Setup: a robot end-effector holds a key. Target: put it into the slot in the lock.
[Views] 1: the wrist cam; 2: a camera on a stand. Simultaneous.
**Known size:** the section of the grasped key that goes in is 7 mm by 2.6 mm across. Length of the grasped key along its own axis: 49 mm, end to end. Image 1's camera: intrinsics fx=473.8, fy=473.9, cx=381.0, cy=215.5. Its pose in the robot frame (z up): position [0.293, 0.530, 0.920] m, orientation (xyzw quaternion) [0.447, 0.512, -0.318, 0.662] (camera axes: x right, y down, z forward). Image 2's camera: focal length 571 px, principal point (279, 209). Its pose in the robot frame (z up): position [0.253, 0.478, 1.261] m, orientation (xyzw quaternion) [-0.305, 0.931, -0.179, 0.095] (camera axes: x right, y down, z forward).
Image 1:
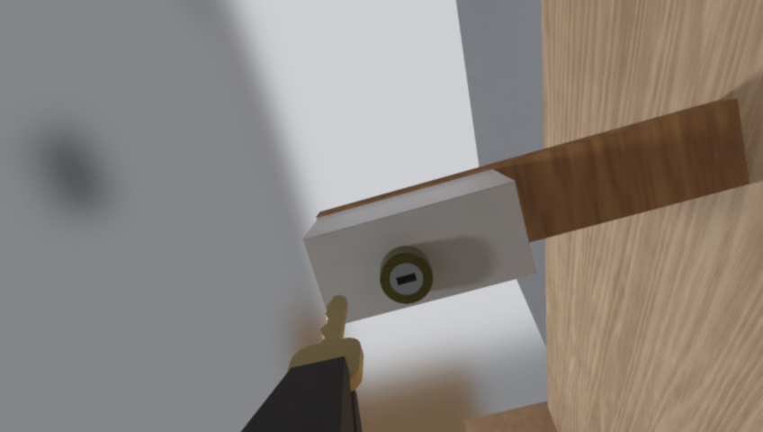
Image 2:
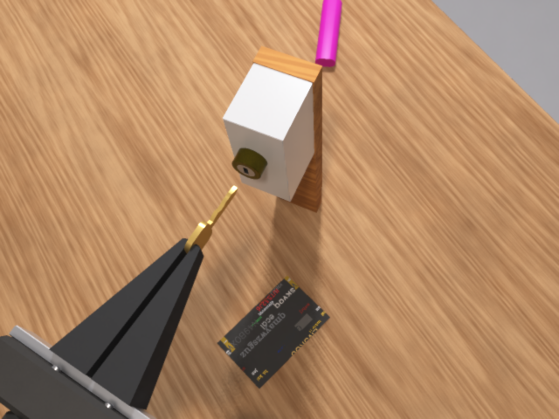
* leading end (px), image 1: (337, 298)

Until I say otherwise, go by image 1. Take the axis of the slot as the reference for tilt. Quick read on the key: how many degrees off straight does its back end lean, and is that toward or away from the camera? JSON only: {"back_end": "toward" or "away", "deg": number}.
{"back_end": "away", "deg": 6.9}
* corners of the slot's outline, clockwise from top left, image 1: (395, 277), (414, 272), (417, 280), (397, 285)

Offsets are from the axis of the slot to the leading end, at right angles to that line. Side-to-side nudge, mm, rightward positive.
24.3 mm
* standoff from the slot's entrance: 22.1 mm
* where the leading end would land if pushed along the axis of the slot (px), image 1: (344, 277)
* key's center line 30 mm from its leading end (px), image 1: (328, 349)
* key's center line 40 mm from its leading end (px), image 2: (197, 241)
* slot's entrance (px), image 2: (245, 170)
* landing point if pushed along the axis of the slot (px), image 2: (251, 157)
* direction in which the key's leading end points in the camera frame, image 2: [0.53, -0.79, 0.31]
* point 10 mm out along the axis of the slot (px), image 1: (407, 288)
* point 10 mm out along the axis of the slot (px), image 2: (239, 183)

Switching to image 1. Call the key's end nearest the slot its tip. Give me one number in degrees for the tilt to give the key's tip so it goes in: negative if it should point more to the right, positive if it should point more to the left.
-2.0°

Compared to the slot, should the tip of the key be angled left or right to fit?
Right.
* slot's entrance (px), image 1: (406, 279)

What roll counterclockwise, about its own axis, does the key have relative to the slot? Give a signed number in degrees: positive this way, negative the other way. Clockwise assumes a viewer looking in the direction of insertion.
-2.1
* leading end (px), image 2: (235, 187)
